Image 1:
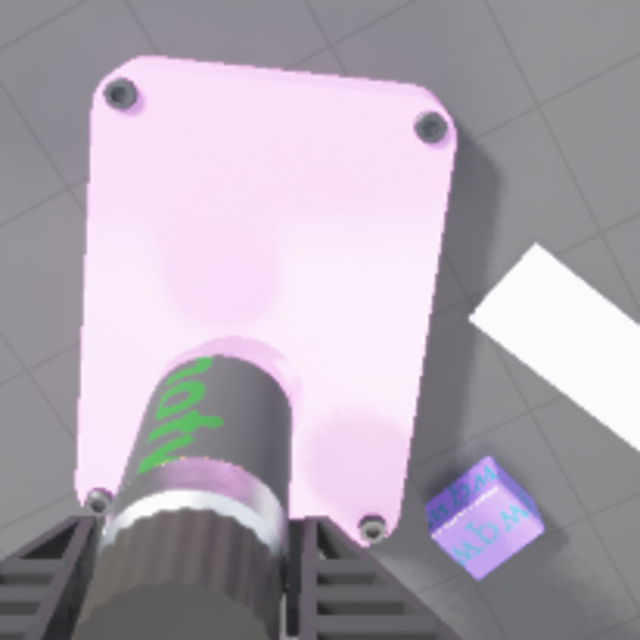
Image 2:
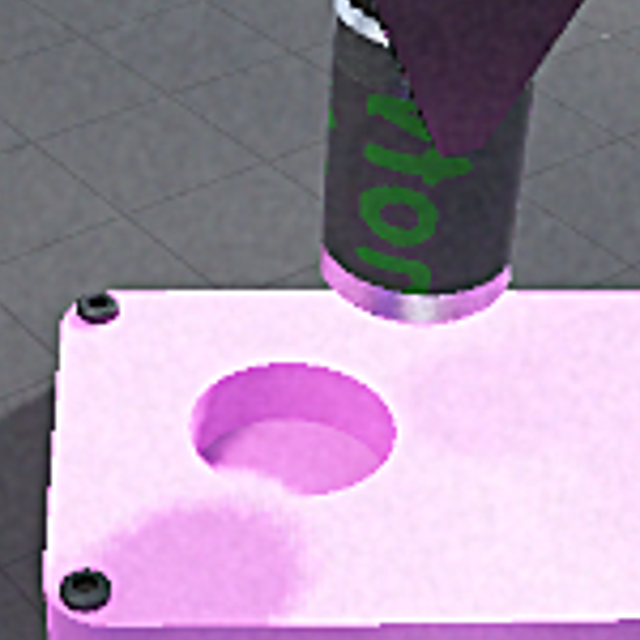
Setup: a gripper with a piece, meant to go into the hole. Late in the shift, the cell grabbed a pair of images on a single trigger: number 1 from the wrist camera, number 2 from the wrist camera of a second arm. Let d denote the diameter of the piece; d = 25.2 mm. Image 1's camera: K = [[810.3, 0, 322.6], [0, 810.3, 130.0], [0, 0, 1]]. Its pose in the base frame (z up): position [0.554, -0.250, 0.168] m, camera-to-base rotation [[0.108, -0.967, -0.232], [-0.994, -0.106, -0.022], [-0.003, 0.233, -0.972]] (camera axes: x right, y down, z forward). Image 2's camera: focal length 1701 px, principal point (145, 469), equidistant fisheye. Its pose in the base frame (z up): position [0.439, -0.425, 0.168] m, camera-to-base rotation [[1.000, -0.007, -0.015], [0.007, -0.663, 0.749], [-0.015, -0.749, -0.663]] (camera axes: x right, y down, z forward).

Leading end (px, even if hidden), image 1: (223, 400)
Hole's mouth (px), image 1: (235, 398)
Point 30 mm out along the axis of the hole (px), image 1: (217, 492)
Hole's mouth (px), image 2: (292, 426)
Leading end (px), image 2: (413, 277)
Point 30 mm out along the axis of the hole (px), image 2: (301, 250)
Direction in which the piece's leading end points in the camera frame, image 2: [0.01, 0.74, 0.68]
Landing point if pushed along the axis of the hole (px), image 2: (398, 422)
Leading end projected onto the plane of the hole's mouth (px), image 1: (237, 333)

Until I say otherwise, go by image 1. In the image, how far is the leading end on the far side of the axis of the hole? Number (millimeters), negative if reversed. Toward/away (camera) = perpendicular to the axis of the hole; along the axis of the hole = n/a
-15.1

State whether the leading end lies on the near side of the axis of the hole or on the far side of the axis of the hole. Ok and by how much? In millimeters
Near side, 15.1 mm
